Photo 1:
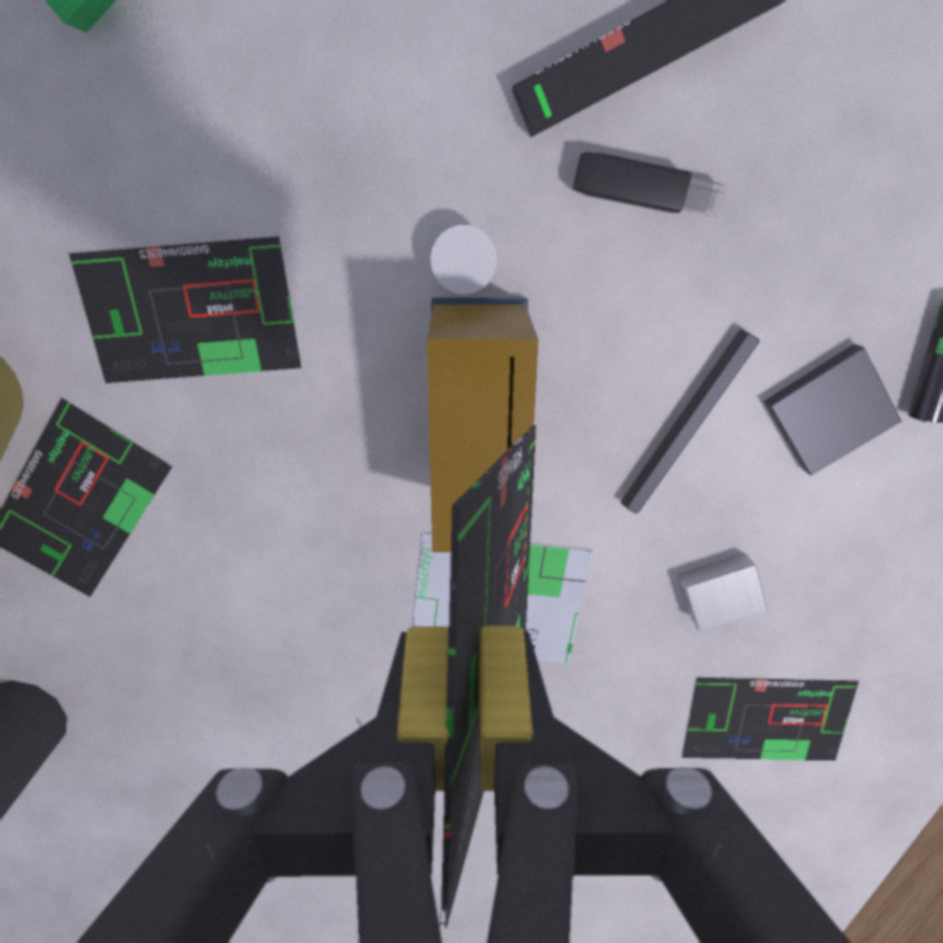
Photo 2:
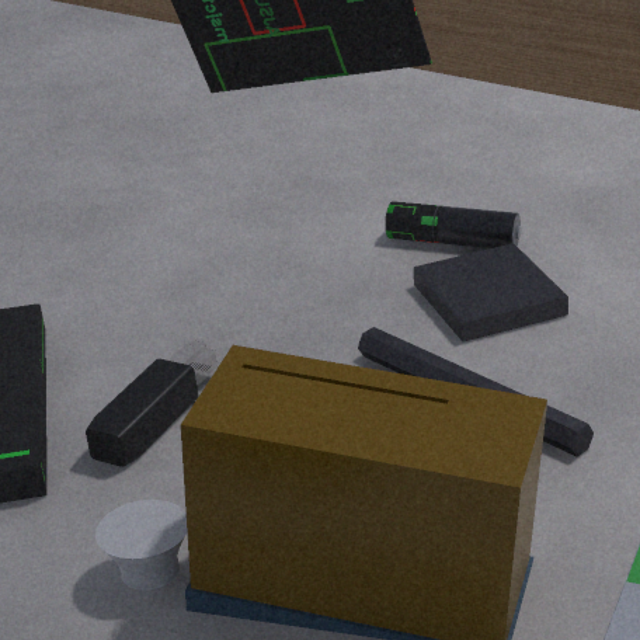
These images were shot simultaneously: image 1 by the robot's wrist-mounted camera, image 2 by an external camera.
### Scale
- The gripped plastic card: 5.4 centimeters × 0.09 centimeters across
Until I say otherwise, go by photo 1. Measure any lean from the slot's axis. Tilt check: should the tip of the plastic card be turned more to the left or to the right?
left
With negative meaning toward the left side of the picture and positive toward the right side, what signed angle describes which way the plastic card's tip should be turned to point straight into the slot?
-8.7°
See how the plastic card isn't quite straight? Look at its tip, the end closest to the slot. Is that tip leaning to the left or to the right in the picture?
Right
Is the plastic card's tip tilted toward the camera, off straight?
No.
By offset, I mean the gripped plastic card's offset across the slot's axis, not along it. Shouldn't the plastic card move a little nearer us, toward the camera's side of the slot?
No
